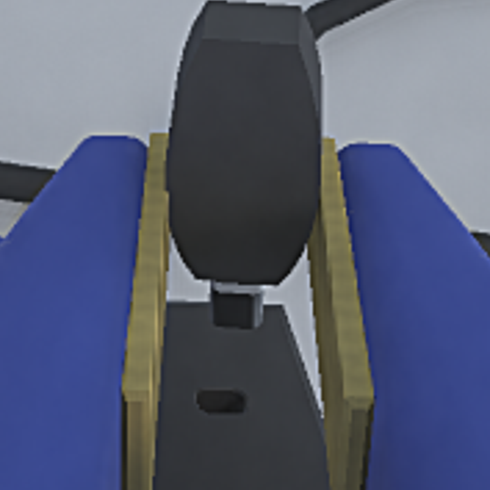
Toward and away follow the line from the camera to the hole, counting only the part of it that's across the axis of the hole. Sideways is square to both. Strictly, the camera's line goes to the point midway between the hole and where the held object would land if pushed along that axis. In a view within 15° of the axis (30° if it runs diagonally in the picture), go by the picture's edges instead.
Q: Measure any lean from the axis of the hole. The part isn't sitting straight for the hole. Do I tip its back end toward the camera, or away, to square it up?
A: Away
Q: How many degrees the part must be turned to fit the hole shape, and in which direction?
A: 19° counterclockwise
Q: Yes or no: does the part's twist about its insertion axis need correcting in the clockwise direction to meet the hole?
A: No
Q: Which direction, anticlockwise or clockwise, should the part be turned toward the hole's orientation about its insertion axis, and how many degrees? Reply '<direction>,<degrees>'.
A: anticlockwise,19
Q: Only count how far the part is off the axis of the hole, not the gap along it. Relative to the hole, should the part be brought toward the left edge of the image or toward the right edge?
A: It should be brought toward the right edge.
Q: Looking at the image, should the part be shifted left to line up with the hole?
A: No
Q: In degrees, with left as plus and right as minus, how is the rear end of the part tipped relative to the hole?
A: +16°
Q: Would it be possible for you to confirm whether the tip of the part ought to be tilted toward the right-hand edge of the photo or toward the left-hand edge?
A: It ought to be tilted toward the left-hand edge.
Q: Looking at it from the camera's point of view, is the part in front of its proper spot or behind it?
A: behind
